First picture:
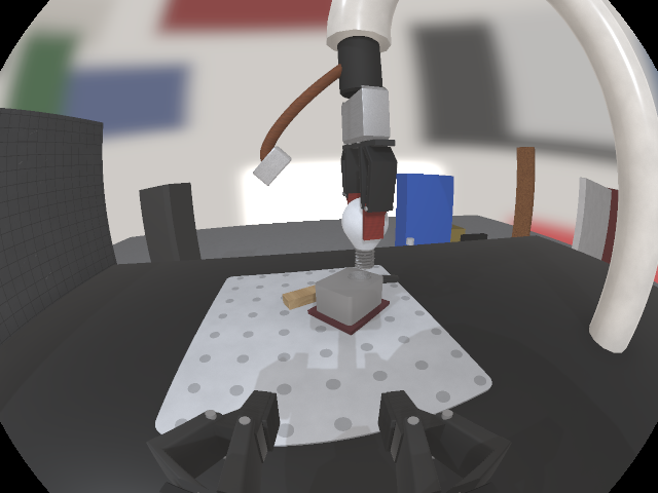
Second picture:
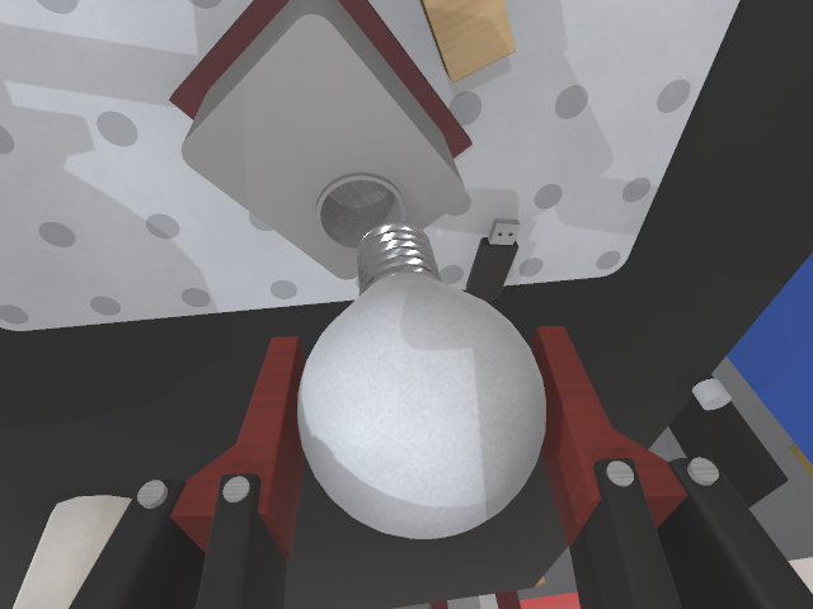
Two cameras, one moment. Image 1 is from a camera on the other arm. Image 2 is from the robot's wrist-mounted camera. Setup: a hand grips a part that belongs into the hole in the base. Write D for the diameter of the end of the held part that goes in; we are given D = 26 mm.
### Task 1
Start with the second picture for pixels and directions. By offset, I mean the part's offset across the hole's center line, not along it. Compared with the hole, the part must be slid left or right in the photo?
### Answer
Left

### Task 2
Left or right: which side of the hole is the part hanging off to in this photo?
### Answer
right

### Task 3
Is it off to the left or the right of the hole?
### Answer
right

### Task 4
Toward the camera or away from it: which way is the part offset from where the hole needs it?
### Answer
Away

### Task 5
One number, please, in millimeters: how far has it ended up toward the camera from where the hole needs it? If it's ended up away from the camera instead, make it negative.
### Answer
-10.2 mm
